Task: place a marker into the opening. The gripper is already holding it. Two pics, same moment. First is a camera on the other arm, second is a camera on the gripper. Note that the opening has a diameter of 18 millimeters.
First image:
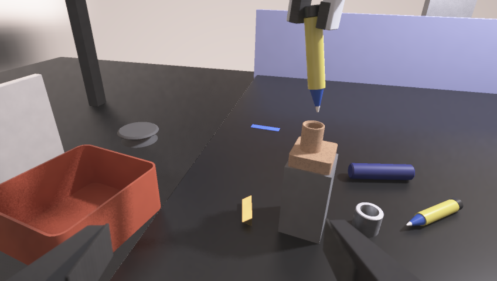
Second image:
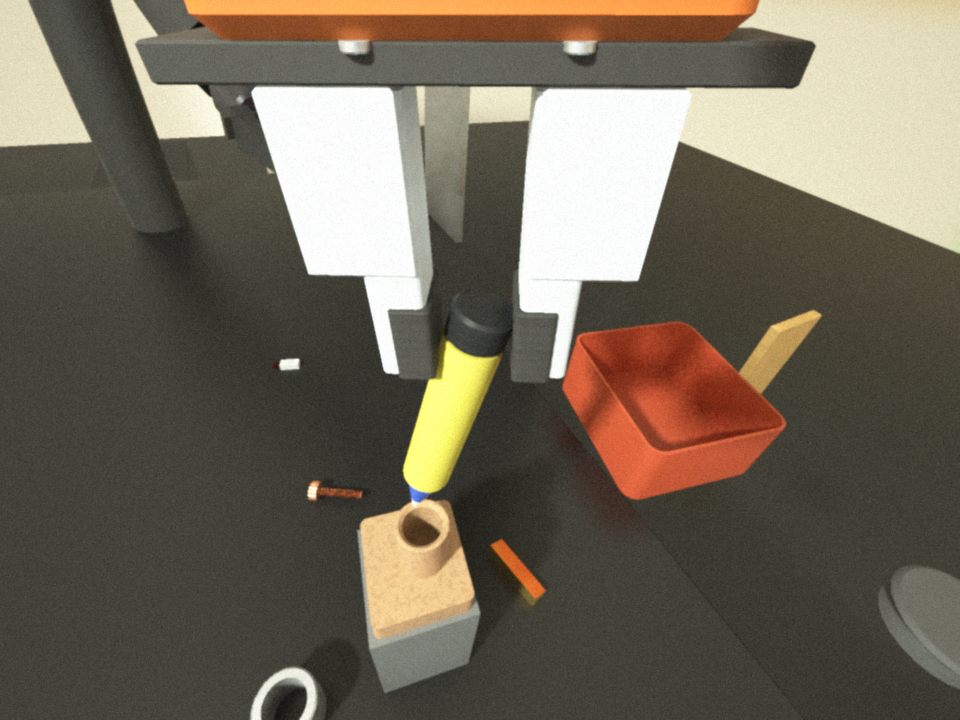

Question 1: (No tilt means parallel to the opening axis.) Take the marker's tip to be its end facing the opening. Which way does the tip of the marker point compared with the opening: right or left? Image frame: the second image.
Left
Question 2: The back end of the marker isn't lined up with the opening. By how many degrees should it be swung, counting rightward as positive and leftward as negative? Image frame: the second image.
-11°
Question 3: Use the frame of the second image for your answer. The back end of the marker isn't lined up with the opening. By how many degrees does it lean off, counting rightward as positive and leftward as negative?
+11°
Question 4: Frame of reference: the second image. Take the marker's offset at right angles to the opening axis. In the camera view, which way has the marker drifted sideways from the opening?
To the left
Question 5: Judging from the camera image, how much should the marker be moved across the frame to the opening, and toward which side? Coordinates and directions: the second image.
3 mm toward the right
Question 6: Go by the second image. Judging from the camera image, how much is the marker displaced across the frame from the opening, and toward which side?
3 mm toward the left
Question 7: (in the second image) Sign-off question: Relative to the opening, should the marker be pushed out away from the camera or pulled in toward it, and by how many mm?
In toward the camera, 1 mm
